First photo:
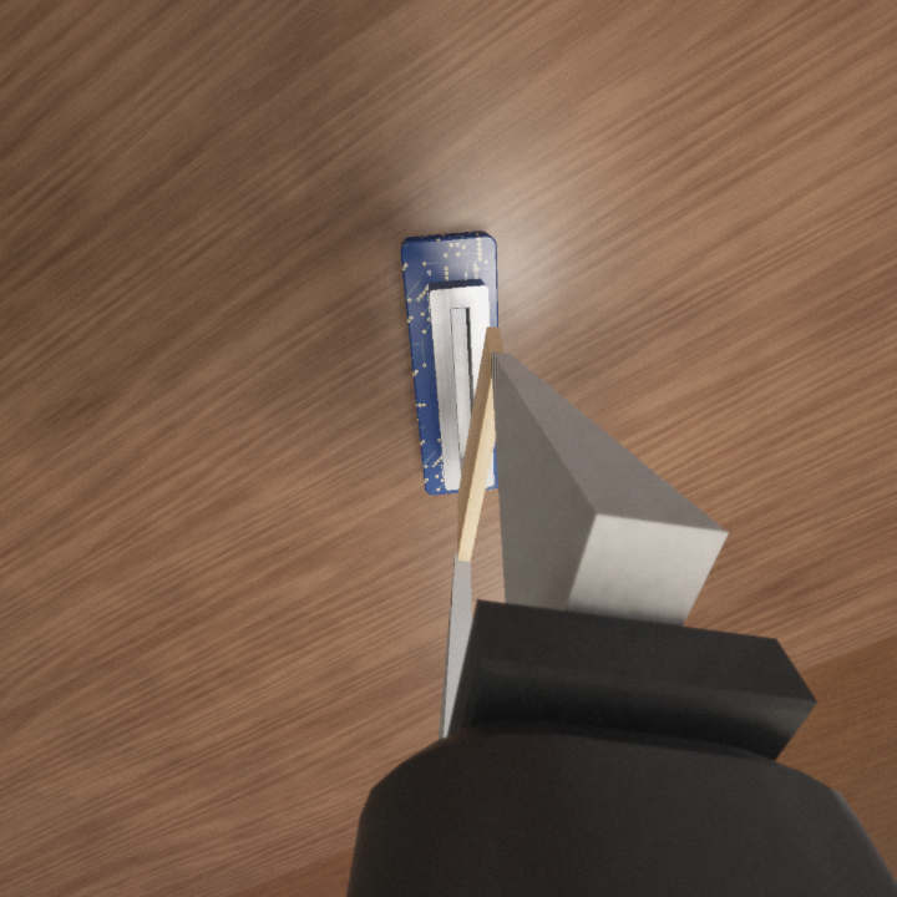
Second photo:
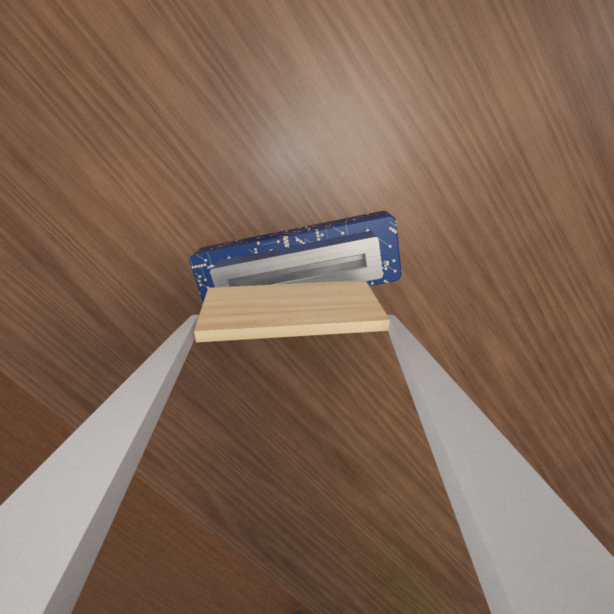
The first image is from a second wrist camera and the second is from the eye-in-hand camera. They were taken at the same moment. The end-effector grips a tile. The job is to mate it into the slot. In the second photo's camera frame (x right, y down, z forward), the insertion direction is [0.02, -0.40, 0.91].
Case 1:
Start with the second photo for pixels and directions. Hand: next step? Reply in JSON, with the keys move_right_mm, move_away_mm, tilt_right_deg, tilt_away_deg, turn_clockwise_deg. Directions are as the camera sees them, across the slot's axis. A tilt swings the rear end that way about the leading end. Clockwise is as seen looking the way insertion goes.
{"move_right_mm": 2.7, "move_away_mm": 1.1, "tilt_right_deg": -7, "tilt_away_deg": -3, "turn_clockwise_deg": -11}
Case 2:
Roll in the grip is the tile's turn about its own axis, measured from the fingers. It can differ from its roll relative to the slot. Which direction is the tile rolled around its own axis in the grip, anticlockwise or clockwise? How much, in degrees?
Anticlockwise, 1°
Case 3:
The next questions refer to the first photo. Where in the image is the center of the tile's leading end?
(476, 418)
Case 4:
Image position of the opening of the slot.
(464, 397)
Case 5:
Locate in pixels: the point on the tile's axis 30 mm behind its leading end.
(478, 468)
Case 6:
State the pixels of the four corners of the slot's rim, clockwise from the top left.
(451, 309), (468, 308), (476, 472), (461, 474)
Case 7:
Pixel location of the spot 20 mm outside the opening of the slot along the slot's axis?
(470, 418)
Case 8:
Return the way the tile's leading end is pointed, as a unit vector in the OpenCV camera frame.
[0.03, -0.56, 0.83]
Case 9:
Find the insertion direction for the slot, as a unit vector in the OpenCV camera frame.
[-0.06, -0.47, 0.88]
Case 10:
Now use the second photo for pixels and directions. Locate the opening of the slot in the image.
(296, 273)
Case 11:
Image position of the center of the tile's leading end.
(288, 288)
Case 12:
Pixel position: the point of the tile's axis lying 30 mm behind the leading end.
(293, 322)
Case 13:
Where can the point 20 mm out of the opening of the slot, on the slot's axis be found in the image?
(294, 287)
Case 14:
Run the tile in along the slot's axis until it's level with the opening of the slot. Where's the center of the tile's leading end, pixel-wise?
(291, 270)
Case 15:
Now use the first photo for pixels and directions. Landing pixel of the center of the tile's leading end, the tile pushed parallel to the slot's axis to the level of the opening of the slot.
(469, 392)
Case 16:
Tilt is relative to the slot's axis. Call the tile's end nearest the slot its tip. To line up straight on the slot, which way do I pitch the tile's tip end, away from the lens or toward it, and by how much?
Away from the lens, 5°
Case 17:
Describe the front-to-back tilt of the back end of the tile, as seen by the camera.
Leaning away from the camera
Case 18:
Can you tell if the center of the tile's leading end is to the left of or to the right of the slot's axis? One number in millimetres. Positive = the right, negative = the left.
2.3
